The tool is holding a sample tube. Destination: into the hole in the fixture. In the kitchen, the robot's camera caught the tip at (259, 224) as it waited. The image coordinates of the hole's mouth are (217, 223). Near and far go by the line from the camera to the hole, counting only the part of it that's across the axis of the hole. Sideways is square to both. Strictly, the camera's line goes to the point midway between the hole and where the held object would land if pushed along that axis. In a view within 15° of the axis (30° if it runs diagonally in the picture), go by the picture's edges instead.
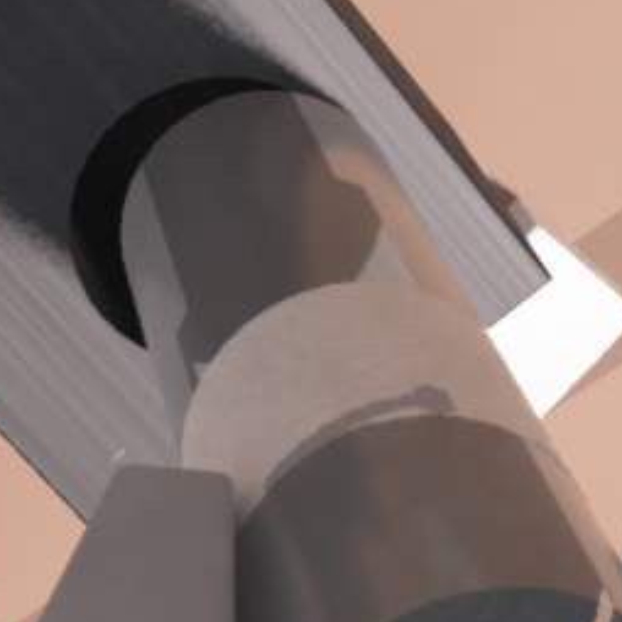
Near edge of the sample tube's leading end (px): (214, 112)
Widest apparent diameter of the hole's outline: 301 px
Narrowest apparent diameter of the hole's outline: 280 px
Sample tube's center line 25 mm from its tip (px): (308, 340)
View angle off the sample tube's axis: 20°
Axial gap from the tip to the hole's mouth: 1.6 mm
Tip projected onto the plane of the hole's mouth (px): (256, 218)
